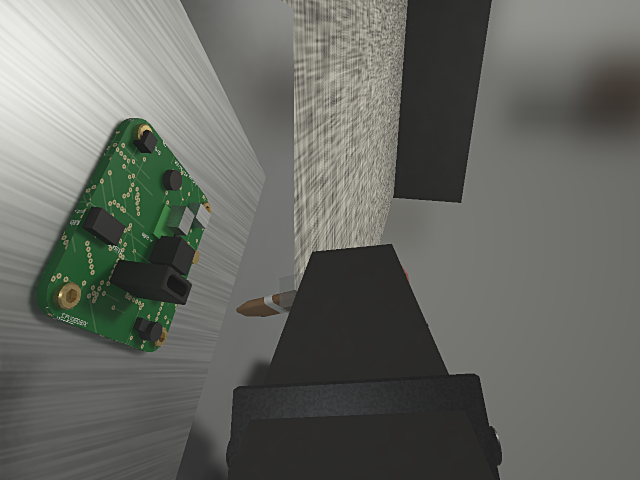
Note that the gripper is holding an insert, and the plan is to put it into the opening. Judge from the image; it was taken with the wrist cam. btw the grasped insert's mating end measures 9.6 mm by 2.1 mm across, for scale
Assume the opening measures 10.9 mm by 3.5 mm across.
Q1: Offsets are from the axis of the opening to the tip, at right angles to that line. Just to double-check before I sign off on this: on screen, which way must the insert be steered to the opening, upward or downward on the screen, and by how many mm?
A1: Upward, 4.3 mm
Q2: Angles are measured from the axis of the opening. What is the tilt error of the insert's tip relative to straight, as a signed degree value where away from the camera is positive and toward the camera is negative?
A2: +11°
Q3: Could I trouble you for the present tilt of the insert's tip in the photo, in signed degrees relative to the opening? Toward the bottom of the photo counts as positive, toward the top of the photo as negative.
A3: +18°
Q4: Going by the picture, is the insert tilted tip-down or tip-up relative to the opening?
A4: tip-down
